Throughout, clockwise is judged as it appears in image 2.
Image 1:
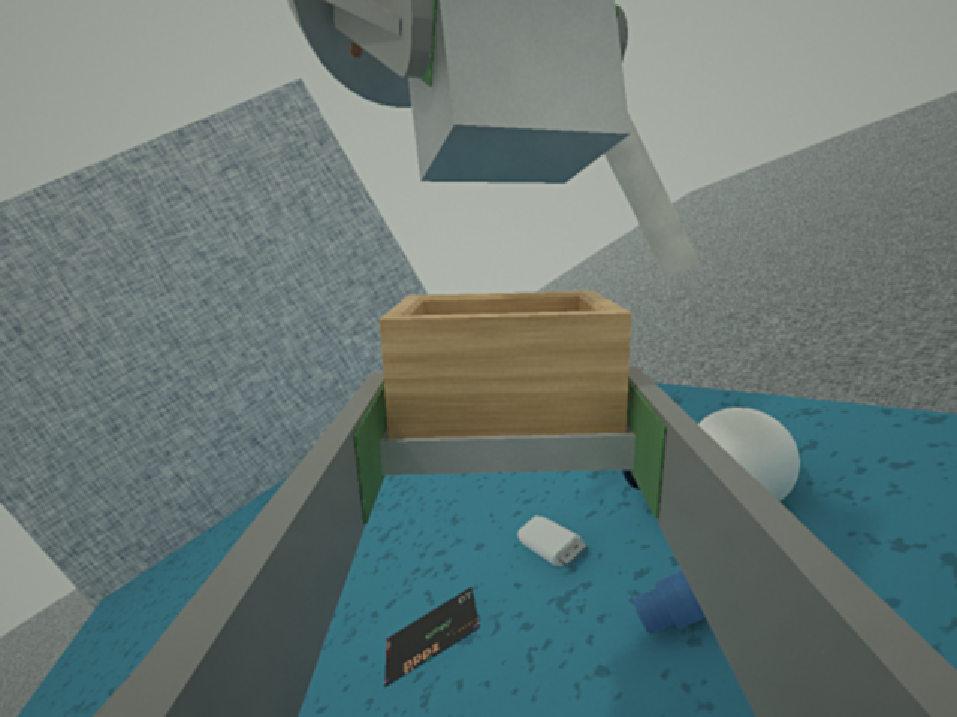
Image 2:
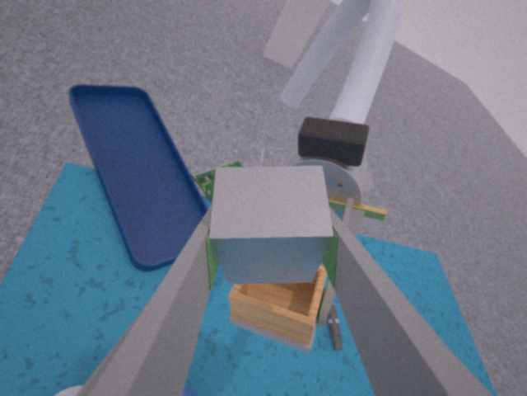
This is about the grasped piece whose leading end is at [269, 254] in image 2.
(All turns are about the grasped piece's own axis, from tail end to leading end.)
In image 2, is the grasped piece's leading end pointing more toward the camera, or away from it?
Away
